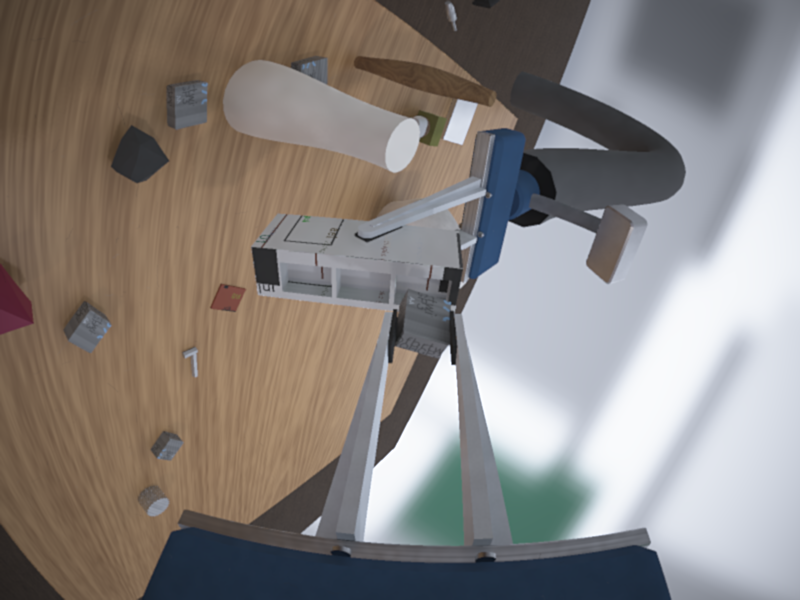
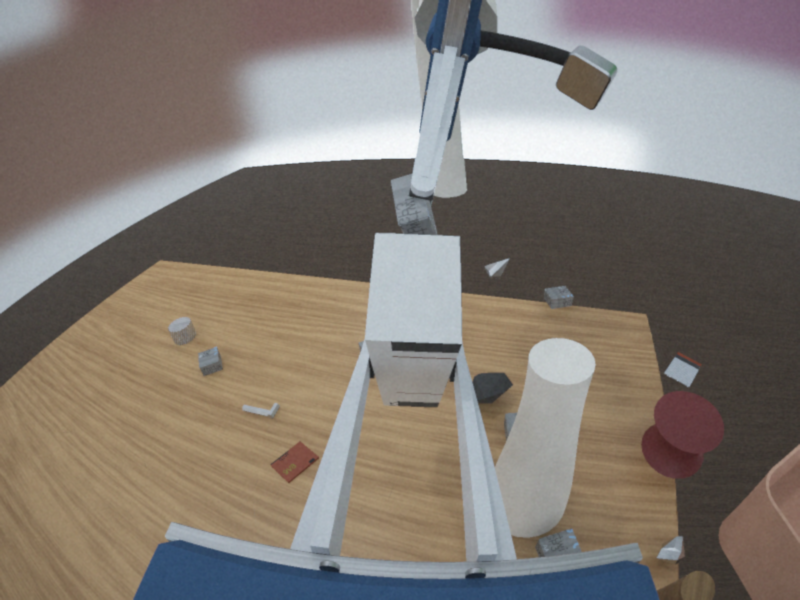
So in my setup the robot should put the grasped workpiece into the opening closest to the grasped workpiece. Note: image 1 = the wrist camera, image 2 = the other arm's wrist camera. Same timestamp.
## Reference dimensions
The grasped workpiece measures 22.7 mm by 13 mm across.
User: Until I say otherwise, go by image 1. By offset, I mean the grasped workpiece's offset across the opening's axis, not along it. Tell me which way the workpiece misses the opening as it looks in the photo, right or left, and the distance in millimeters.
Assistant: Right, 2 millimeters

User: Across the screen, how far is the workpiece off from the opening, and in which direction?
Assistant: 2 mm to the right

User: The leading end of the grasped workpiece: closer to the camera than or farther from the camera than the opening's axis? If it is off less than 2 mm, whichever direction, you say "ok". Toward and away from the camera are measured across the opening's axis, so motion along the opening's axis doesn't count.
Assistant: closer

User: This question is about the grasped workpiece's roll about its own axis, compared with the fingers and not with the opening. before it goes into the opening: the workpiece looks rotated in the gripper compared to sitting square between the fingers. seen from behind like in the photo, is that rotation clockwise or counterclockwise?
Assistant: clockwise

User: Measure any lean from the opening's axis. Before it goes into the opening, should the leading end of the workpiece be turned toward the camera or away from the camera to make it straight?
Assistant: away

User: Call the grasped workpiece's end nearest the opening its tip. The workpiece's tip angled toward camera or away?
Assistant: toward

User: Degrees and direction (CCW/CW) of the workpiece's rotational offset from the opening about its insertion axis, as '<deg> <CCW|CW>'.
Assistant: 16 CW

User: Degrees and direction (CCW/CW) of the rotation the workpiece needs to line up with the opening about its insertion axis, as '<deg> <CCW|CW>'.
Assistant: 16 CCW

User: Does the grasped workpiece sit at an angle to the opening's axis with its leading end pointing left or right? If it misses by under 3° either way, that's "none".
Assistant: none
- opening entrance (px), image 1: [421, 292]
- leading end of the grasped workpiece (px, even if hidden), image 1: [424, 302]
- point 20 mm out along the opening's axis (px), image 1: [420, 316]
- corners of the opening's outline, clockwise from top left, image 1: [396, 274], [451, 280], [446, 310], [393, 304]
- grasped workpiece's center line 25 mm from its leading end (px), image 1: [421, 342]
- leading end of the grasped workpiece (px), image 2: [420, 236]
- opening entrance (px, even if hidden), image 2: [413, 260]
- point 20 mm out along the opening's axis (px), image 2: [414, 222]
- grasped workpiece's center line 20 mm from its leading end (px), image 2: [413, 201]
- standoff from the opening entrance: 12 mm
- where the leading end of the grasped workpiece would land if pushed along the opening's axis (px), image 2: [419, 258]
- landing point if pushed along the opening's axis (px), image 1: [425, 289]

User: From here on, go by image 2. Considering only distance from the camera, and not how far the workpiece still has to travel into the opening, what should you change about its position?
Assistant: Move it farther from the camera

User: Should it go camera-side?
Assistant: No.
